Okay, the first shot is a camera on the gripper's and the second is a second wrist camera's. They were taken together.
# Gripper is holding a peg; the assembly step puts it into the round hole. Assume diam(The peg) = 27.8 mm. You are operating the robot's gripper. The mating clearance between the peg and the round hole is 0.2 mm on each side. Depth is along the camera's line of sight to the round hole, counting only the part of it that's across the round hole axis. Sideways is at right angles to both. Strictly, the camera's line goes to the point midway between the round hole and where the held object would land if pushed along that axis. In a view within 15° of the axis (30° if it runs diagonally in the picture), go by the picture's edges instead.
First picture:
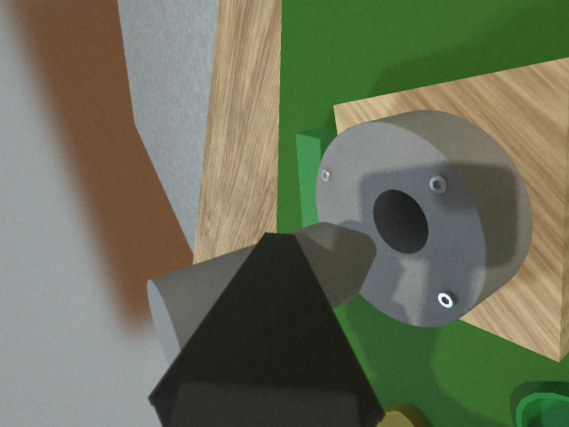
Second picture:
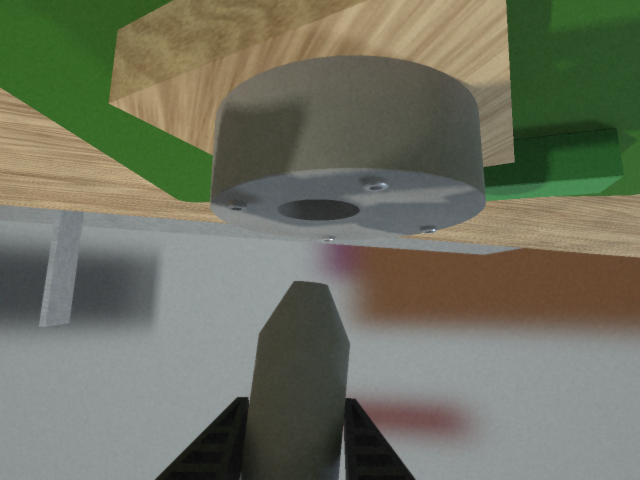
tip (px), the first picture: (364, 246)
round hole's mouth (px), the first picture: (398, 222)
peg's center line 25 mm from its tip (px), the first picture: (312, 269)
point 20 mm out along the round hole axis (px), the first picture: (363, 238)
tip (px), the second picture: (310, 283)
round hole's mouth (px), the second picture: (318, 211)
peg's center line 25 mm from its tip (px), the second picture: (301, 366)
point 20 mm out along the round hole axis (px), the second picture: (317, 269)
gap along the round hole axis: 24.8 mm
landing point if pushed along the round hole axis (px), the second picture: (311, 207)
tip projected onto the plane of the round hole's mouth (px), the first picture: (409, 225)
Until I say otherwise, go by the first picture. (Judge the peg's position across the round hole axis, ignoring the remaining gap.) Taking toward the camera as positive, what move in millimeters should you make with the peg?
-4.6 mm
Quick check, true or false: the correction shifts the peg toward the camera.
False
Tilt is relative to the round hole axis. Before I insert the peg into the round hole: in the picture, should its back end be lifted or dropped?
Dropped
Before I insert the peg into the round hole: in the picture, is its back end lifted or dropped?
Lifted
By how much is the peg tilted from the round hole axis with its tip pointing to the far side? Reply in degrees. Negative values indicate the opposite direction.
6
